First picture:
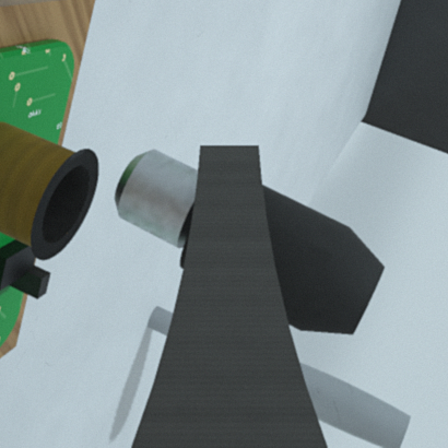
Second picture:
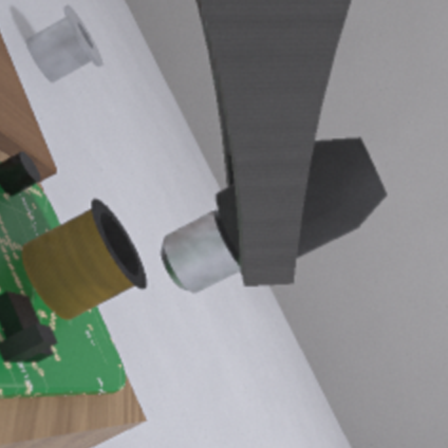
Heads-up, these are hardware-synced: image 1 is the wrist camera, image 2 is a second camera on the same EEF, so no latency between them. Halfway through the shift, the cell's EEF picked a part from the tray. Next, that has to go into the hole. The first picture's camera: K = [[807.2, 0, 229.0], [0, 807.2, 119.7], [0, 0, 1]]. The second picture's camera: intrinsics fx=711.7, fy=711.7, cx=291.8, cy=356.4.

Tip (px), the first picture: (128,178)
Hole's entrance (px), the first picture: (66,204)
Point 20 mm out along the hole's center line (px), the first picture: (182,255)
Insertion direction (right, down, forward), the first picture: [-0.90, -0.35, 0.26]
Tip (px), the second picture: (172,268)
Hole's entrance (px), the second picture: (120,244)
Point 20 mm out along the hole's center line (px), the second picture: (217,193)
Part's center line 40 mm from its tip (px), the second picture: (369,169)
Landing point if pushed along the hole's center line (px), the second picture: (145,282)
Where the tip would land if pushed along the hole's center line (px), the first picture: (96,165)

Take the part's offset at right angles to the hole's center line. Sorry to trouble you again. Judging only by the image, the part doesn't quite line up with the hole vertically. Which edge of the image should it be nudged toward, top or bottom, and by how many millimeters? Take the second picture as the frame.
Top, 8 mm

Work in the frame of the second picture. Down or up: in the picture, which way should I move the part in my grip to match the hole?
up

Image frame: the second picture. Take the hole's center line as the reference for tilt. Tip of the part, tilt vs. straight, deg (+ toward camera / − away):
-5°

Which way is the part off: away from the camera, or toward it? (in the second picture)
away

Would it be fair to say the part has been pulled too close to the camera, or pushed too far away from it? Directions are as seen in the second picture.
pushed

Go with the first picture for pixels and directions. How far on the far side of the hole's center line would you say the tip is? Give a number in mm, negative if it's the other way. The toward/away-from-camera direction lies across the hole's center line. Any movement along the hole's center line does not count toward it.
4

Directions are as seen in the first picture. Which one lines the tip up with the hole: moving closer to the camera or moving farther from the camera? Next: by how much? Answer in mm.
Closer, 4 mm
